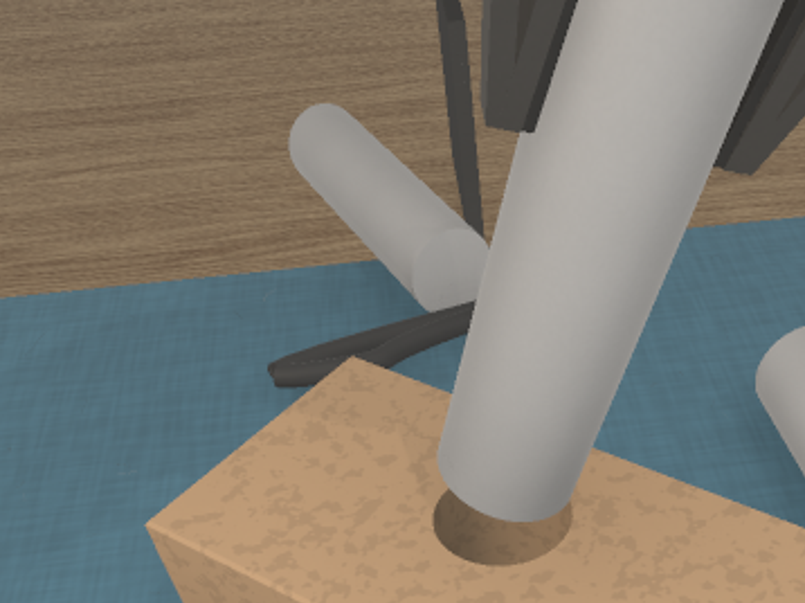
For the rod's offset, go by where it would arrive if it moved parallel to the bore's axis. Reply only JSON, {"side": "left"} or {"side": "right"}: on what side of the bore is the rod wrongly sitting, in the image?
{"side": "right"}
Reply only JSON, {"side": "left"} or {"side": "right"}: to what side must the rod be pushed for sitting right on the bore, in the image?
{"side": "left"}
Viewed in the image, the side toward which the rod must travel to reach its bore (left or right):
Left
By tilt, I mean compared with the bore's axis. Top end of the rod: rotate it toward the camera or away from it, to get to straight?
Away
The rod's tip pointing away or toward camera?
away
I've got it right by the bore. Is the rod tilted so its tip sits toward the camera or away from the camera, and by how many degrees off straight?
Tip away from the camera, 5°
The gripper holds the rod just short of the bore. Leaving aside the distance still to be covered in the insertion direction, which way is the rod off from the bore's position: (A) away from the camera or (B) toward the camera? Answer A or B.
A
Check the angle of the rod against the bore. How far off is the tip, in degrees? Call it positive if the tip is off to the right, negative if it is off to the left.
-18°
